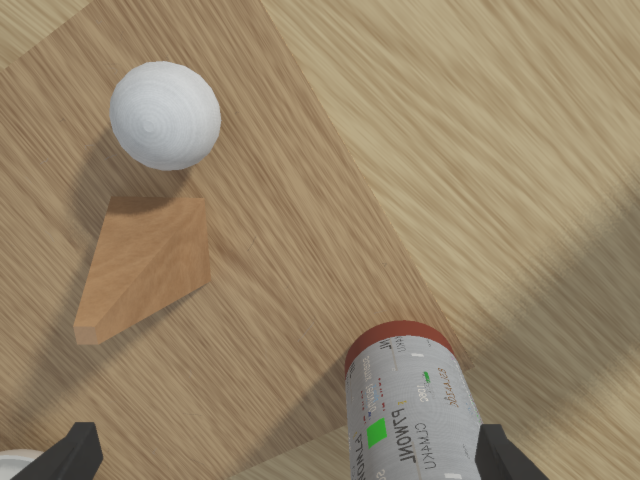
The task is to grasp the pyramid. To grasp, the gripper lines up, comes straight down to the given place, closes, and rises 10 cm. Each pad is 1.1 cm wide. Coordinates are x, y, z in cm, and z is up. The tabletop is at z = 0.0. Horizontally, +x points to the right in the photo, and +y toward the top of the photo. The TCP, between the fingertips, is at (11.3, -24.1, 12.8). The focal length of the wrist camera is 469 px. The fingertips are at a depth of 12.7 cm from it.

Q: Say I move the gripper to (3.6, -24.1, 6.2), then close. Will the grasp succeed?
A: Yes

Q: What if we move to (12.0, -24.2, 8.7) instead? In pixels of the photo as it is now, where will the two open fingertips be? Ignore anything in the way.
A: (171, 350) and (461, 351)

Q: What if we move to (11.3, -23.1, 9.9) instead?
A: (134, 345) and (453, 346)

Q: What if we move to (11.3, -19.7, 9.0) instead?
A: (127, 236) and (459, 236)

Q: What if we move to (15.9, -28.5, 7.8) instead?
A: (287, 425) and (540, 426)

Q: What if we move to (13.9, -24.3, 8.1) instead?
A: (229, 344) and (508, 345)

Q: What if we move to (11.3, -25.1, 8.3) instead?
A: (159, 365) and (436, 366)
